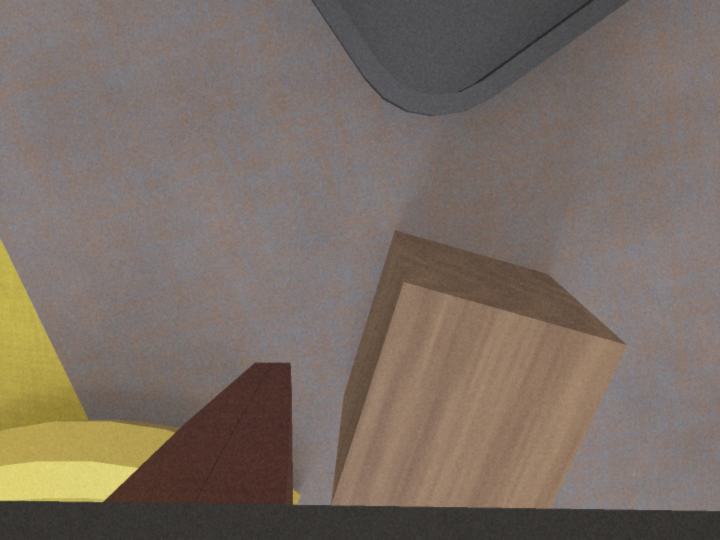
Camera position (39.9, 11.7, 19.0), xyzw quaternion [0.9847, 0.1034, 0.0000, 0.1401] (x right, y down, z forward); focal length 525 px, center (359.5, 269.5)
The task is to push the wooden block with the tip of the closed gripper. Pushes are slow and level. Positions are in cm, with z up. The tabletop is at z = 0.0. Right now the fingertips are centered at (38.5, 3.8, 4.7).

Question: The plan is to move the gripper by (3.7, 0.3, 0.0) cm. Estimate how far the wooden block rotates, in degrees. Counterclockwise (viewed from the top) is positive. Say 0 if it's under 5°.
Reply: 0

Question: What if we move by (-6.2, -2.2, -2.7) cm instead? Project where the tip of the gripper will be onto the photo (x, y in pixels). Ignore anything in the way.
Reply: (110, 357)
